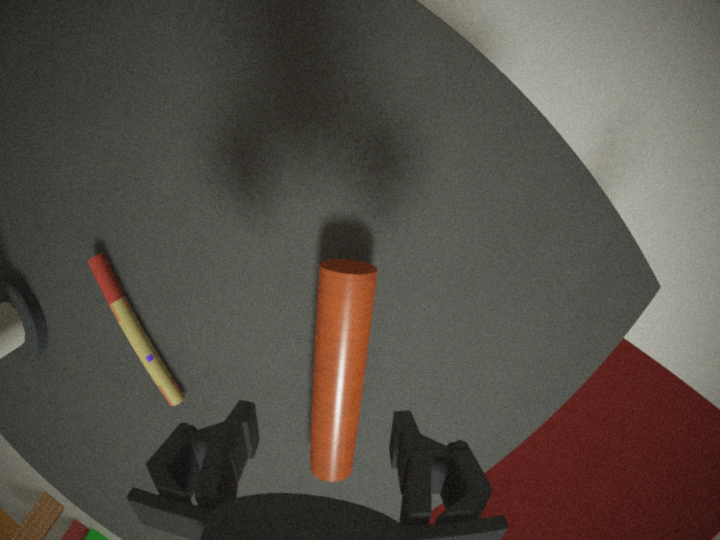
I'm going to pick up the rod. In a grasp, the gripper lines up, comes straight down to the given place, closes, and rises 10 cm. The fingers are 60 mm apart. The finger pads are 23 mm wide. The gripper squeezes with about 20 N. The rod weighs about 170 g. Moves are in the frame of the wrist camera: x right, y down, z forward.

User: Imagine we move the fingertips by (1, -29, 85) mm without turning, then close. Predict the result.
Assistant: It's held firmly, and lifts cleanly.

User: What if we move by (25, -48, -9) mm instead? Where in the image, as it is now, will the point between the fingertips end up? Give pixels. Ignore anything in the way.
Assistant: (384, 327)

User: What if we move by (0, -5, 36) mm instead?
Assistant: (330, 389)

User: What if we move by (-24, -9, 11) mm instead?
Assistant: (274, 398)

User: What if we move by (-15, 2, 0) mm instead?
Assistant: (291, 428)
